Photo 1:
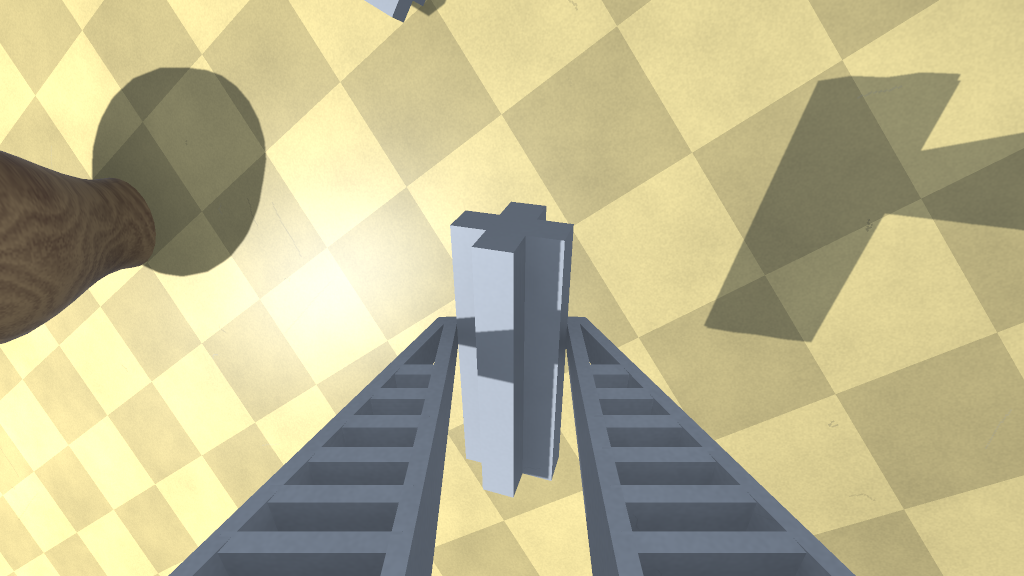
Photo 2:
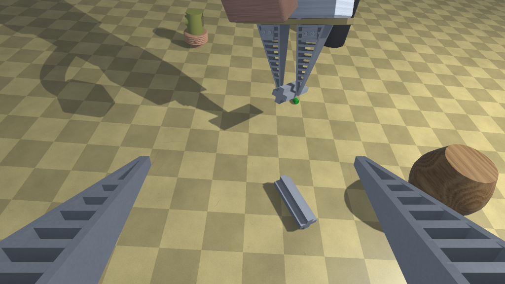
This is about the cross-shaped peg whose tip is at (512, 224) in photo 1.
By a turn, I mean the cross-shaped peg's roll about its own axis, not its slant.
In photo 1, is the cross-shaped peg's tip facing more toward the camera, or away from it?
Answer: Toward
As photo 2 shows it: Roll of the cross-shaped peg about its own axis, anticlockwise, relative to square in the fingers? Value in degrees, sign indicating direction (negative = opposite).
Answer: -18
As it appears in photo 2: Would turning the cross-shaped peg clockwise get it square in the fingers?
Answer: No
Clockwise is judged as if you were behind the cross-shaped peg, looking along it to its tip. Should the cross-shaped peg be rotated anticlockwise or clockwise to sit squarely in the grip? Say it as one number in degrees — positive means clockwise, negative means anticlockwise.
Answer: 18
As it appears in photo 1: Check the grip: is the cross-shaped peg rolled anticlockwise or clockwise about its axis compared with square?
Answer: Clockwise
